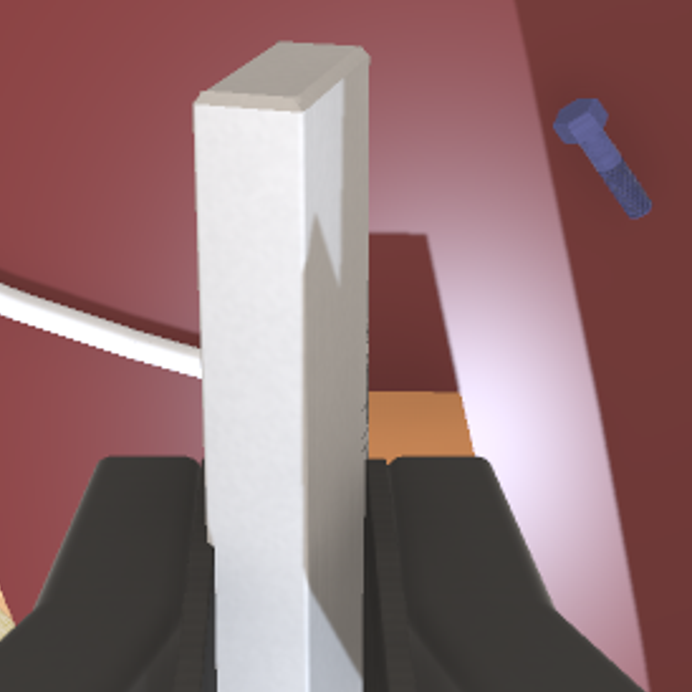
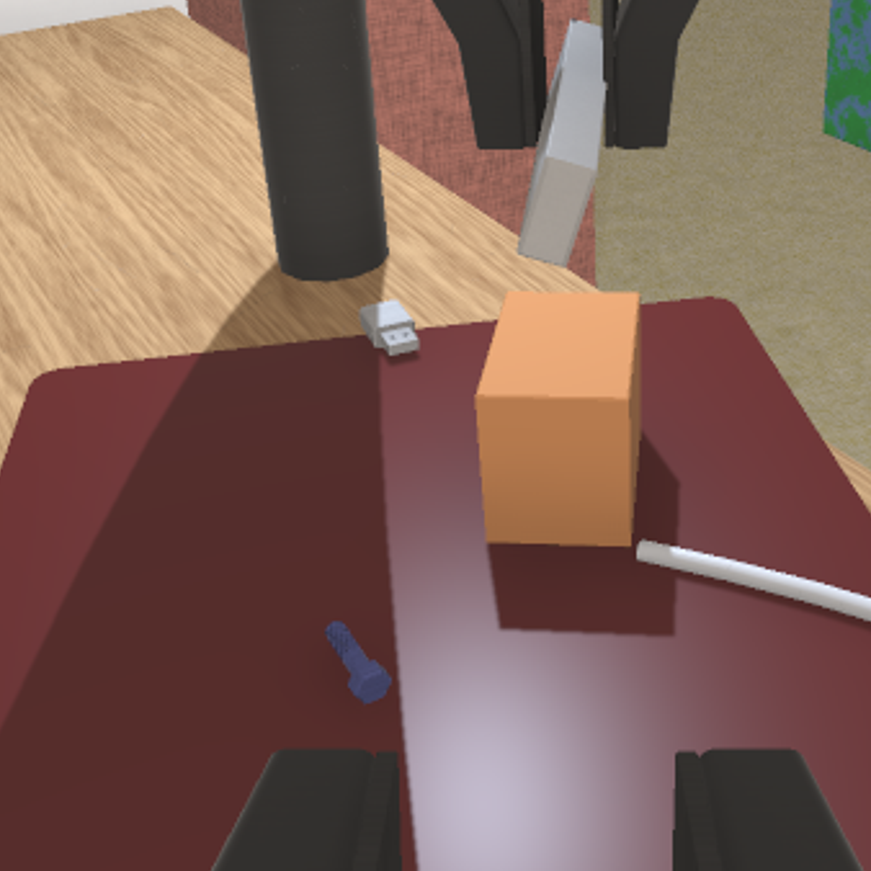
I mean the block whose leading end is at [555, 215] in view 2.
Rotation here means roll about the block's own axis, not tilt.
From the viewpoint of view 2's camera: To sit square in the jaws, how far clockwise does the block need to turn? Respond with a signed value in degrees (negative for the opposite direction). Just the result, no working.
-18

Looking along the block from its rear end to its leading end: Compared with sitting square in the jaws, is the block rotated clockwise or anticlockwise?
anticlockwise

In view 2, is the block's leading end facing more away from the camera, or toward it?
toward
